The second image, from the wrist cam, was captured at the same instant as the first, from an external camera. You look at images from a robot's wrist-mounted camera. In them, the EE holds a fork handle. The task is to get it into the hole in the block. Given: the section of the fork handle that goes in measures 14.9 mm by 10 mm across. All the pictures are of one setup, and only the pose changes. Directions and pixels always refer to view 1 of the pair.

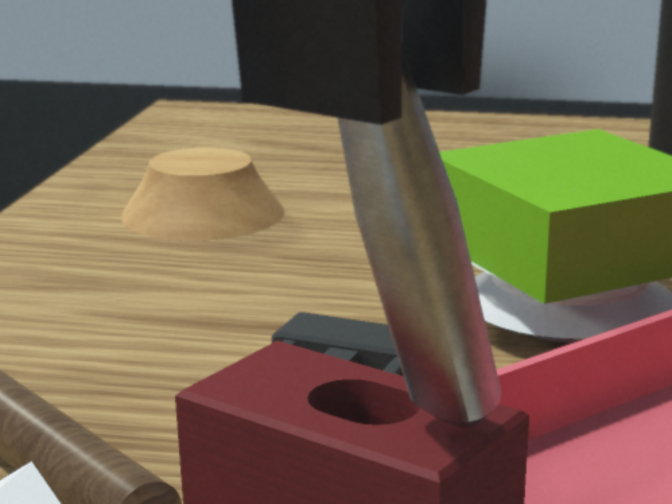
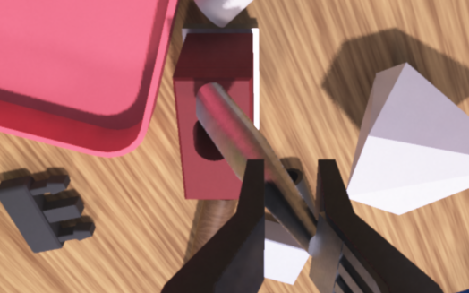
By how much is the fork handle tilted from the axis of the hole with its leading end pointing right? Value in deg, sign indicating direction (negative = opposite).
+12
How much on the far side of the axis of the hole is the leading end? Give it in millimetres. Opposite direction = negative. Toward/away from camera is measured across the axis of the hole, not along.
-8.6
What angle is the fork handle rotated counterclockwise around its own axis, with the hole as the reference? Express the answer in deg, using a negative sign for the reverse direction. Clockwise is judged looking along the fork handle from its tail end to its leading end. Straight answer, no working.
-5
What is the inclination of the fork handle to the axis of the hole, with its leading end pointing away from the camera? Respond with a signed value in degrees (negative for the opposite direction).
+20
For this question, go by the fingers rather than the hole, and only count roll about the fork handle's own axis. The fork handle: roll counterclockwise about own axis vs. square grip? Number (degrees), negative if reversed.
-5
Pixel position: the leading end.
(459, 410)
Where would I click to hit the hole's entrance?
(363, 401)
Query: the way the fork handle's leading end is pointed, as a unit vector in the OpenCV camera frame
[0.24, 0.68, 0.70]

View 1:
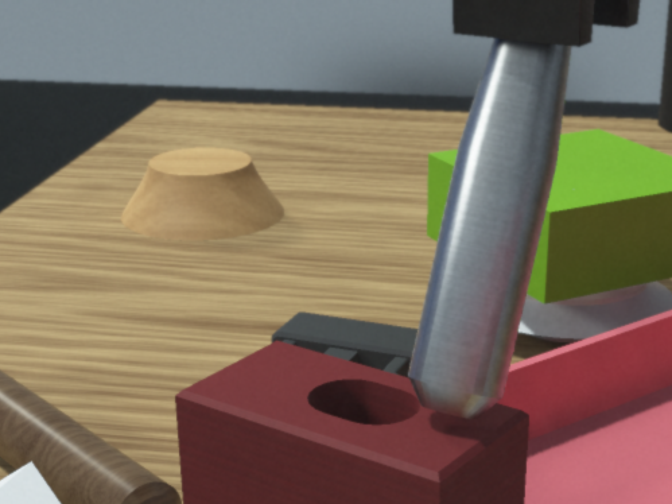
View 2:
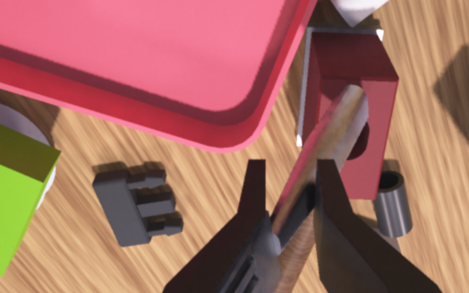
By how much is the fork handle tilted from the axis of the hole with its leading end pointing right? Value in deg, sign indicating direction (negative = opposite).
-12
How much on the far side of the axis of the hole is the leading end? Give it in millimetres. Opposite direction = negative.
-8.7
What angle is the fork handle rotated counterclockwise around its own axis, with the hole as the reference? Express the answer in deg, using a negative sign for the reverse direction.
+13
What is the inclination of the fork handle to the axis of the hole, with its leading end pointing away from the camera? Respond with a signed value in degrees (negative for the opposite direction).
-19
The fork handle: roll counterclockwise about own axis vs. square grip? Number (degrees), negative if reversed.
+10
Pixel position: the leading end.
(449, 411)
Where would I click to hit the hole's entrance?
(363, 401)
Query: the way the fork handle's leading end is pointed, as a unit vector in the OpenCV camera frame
[-0.21, 0.97, 0.14]
